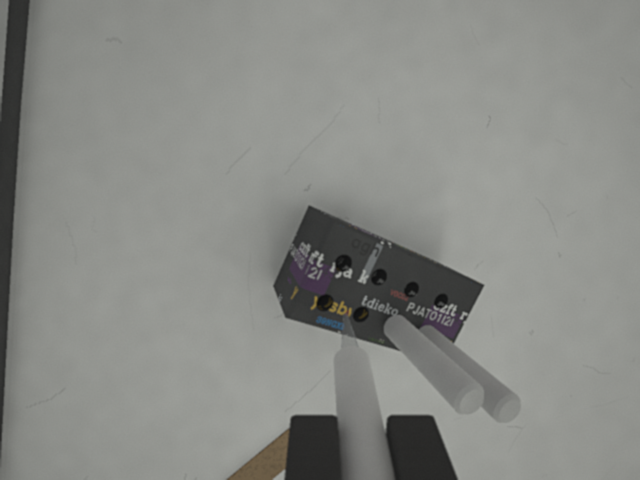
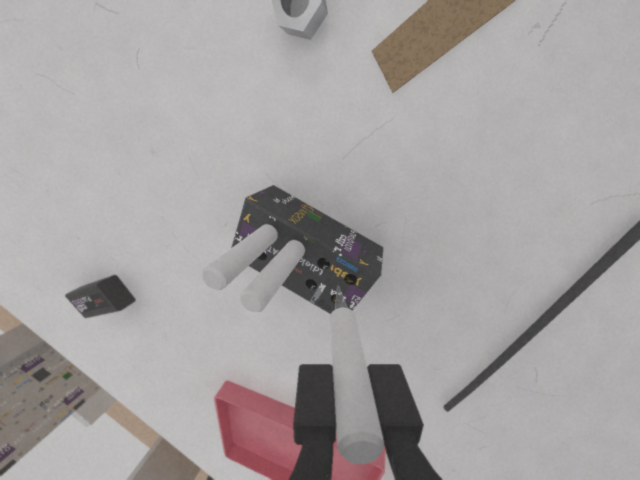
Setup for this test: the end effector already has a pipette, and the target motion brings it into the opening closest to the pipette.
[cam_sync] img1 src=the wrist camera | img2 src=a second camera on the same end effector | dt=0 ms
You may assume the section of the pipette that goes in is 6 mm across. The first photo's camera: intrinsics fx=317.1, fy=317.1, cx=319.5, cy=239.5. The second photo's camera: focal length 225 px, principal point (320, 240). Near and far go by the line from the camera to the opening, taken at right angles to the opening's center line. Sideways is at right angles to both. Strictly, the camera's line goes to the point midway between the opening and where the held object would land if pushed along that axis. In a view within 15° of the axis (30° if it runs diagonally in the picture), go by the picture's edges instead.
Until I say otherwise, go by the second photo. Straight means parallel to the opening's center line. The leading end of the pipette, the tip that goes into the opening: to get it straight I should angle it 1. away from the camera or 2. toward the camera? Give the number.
2
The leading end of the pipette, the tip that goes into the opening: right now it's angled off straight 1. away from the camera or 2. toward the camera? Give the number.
1
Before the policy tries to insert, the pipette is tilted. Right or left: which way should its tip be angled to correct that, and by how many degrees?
Right, 15 degrees
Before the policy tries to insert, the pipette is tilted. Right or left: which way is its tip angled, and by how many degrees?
Left, 15 degrees
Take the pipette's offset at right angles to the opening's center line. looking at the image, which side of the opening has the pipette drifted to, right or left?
left
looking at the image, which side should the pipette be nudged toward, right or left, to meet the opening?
right
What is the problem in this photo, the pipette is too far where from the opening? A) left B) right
A
